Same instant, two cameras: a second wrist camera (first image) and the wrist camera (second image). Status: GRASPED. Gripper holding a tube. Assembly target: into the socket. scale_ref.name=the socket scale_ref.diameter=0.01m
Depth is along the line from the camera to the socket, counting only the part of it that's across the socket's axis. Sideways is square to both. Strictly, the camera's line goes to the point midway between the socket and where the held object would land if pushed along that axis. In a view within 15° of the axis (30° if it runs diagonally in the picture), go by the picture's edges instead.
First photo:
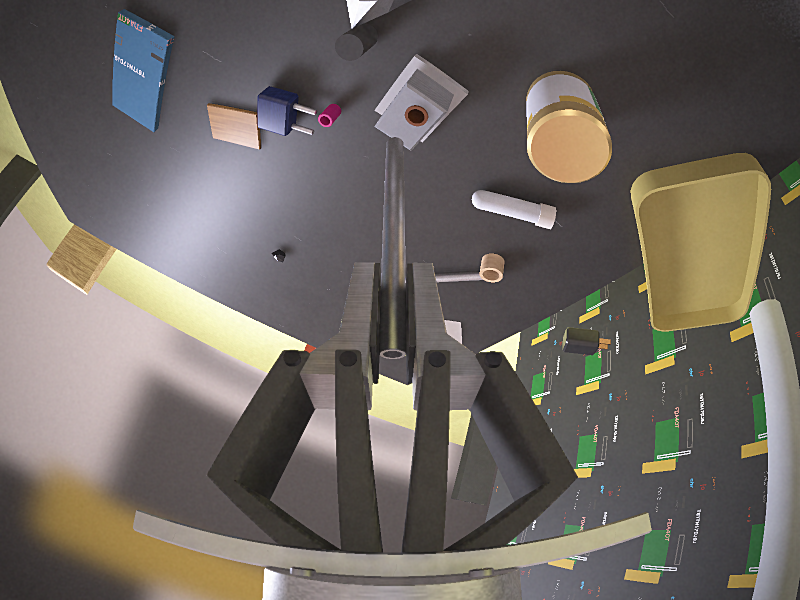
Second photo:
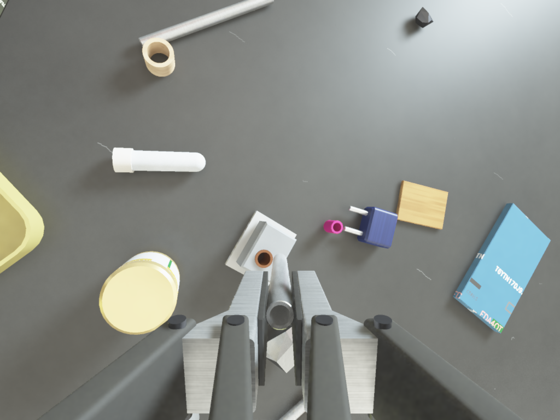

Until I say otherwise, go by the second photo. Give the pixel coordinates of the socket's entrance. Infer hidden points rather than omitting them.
(264, 258)
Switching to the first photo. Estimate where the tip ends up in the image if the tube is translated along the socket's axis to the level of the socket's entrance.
(408, 119)
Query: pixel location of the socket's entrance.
(416, 116)
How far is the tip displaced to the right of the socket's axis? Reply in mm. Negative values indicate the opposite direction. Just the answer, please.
-3.0
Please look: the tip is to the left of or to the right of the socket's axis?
left
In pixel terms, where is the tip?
(395, 144)
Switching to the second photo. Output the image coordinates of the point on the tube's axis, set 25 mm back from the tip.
(280, 266)
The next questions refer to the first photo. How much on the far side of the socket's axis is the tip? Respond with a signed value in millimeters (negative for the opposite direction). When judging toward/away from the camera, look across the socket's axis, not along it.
4.4
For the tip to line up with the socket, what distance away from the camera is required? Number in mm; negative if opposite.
-4.4
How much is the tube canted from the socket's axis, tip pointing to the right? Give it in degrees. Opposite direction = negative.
-14.8
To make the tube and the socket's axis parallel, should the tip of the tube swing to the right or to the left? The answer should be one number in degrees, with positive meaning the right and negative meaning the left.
14.8
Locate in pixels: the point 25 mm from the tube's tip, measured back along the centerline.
(394, 172)
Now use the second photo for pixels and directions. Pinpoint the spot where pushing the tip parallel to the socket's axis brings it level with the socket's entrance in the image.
(269, 254)
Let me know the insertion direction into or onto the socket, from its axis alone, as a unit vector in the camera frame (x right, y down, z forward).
[-0.27, 0.00, 0.96]
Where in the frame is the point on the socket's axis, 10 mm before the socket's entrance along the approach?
(267, 260)
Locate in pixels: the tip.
(280, 260)
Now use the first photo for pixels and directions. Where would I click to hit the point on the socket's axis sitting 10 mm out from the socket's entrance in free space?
(411, 124)
